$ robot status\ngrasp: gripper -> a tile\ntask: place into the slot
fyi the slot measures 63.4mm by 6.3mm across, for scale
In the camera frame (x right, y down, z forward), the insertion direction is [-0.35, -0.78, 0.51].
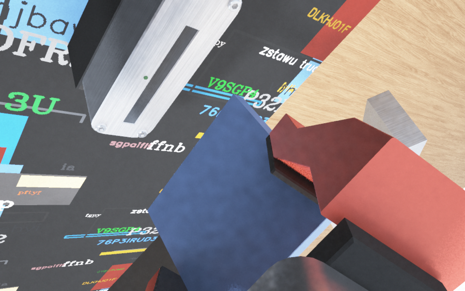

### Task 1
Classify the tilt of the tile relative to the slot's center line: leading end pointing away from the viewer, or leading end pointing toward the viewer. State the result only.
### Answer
away
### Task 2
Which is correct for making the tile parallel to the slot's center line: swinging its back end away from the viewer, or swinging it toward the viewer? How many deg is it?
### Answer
away, 6 deg
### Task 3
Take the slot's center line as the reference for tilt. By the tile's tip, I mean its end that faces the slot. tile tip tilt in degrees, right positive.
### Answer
-11
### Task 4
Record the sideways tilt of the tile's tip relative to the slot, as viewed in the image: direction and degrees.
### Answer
Left, 11°
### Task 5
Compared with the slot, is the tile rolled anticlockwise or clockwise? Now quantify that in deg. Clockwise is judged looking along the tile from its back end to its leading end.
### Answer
clockwise, 8 deg
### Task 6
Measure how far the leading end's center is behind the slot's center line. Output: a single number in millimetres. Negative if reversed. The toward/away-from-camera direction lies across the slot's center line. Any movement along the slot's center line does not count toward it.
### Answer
-3.5
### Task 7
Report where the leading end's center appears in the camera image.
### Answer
[192, 156]
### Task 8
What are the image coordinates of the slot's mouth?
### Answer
[157, 80]
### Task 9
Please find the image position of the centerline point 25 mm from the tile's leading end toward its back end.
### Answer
[222, 202]
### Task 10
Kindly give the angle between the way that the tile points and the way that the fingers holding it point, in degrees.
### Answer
40 deg
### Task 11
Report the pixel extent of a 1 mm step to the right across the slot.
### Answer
2.1
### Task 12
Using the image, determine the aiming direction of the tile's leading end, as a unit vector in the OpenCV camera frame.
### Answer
[-0.50, -0.65, 0.57]
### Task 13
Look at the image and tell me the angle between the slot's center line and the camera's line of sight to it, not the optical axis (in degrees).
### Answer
47 deg
